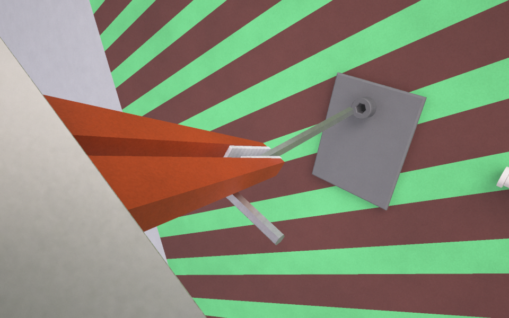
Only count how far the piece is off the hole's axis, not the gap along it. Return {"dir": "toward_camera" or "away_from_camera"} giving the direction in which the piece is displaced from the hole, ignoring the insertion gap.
{"dir": "away_from_camera"}

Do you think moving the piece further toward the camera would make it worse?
No

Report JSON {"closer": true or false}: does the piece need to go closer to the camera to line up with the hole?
{"closer": true}

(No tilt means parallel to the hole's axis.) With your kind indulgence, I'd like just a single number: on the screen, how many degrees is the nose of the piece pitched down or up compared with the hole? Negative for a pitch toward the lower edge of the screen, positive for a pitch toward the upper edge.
+11°

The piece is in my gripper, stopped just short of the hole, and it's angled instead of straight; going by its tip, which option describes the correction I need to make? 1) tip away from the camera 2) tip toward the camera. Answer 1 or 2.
1

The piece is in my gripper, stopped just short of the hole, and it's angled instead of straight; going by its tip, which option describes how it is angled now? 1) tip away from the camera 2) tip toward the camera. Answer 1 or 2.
2

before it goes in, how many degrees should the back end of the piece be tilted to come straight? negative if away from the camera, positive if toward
+8°
